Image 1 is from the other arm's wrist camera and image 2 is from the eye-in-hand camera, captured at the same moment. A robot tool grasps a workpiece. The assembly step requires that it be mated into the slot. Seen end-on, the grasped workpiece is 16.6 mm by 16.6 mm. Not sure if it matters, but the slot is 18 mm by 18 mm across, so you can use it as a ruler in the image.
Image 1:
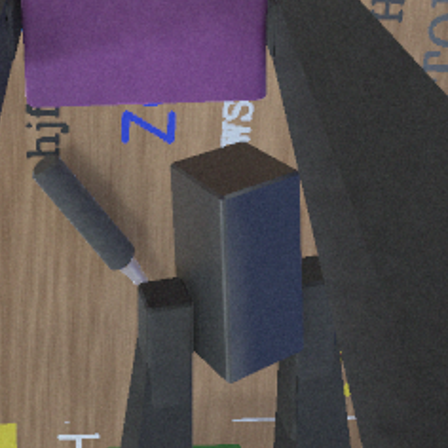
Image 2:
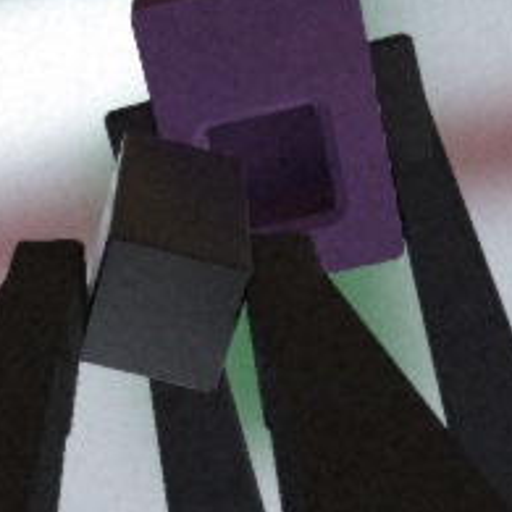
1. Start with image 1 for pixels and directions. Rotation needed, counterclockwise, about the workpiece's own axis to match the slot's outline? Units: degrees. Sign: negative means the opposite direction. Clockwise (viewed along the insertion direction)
28.6
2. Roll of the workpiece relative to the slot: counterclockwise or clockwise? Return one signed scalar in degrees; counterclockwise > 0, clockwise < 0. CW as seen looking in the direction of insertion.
-28.6
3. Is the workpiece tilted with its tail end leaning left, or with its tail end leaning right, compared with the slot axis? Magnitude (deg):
2.0° right
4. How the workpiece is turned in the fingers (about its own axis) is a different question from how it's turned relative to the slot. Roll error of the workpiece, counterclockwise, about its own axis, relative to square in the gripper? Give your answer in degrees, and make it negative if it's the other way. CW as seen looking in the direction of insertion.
-16.5
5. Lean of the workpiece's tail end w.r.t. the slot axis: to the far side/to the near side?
near side
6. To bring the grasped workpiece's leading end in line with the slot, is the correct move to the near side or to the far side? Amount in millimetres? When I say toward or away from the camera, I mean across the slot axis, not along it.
9 mm to the near side
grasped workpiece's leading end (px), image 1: (233, 166)
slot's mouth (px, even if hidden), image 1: (151, 56)
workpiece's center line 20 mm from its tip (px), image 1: (237, 271)
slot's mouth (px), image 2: (271, 173)
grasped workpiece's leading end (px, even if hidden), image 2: (170, 198)
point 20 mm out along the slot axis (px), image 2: (282, 220)
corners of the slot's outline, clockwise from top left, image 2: (201, 132), (317, 105), (339, 213), (227, 238)
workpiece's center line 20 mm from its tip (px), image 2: (166, 261)
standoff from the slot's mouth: 24 mm
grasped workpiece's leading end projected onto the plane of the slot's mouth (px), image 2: (170, 145)
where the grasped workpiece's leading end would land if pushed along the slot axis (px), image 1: (233, 37)
